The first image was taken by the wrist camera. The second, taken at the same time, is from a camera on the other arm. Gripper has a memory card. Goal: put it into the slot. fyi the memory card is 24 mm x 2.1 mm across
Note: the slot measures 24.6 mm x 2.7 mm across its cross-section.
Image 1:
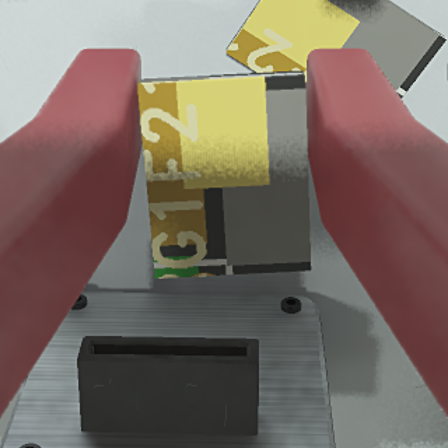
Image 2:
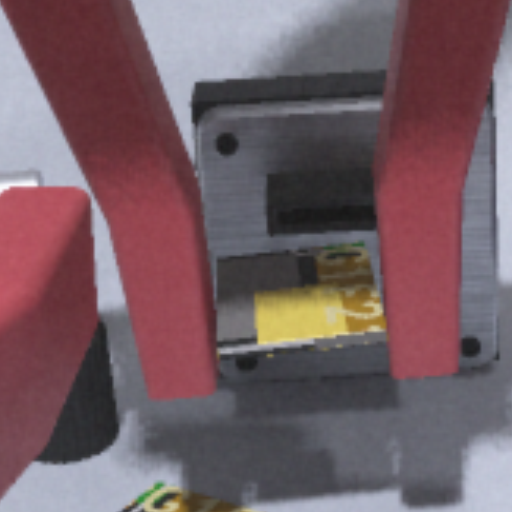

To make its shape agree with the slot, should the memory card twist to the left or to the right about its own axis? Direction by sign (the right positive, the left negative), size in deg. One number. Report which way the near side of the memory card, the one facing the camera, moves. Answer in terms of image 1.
-2
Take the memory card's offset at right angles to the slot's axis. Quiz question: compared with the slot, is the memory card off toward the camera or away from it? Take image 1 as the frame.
Away from it
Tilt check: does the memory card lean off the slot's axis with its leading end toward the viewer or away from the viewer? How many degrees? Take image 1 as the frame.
0 degrees
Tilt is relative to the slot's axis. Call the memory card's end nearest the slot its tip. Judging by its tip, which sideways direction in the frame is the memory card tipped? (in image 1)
Right
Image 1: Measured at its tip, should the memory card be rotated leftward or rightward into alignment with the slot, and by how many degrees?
Leftward, 3°
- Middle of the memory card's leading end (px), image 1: x=233, y=271
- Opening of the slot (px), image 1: x=169, y=347
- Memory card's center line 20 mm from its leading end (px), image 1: x=225, y=153
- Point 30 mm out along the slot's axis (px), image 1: x=165, y=175
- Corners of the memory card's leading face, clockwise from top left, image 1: x=155, y=272, x=310, y=264, x=311, y=271, x=155, y=279
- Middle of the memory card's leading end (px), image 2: x=291, y=255
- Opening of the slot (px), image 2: x=350, y=214
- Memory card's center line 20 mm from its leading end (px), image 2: x=298, y=308
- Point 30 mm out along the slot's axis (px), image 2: x=356, y=288
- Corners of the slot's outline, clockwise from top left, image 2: x=276, y=211, x=422, y=202, x=422, y=217, x=278, y=226
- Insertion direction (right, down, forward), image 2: [-0.03, -0.37, 0.93]
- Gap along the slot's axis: 13 mm
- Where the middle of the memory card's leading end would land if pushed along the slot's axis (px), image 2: x=291, y=224
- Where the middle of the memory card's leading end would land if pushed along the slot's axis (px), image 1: x=232, y=344
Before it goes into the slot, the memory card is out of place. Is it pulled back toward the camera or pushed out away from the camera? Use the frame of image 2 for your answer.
Pushed out
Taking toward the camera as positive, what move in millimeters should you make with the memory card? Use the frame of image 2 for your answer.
1 mm
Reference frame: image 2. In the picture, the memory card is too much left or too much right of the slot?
Too much left
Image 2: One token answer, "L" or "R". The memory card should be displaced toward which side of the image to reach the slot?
R
